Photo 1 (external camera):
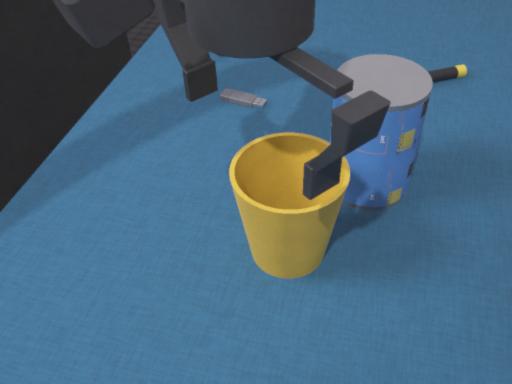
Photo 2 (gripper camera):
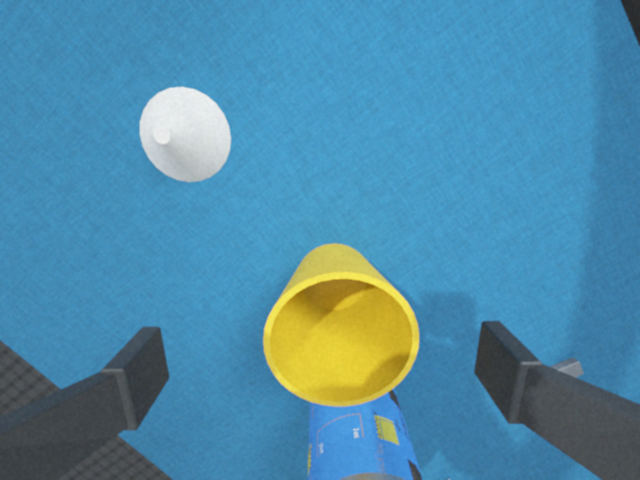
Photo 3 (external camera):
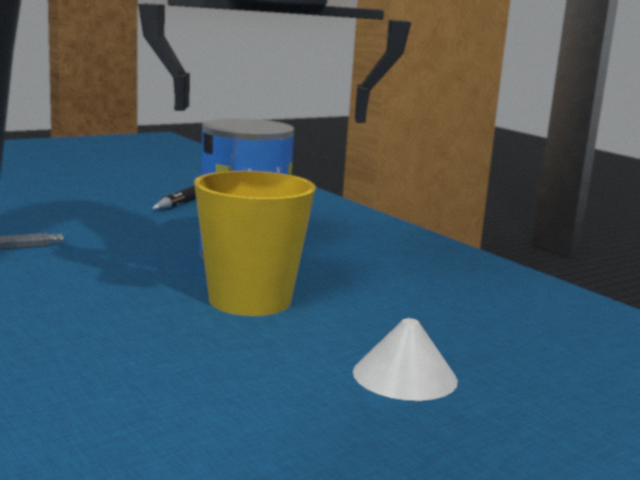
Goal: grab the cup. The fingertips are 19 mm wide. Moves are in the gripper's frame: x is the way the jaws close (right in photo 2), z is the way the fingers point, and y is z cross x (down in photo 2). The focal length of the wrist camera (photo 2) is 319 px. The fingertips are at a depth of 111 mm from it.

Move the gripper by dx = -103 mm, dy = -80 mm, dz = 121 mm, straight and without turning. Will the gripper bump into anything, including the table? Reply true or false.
false

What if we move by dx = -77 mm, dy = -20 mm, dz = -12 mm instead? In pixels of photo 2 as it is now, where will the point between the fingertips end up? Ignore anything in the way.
(56, 322)

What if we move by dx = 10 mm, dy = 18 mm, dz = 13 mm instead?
(347, 368)

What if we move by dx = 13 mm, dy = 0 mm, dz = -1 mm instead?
(359, 351)

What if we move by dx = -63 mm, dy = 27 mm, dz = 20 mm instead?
(175, 377)
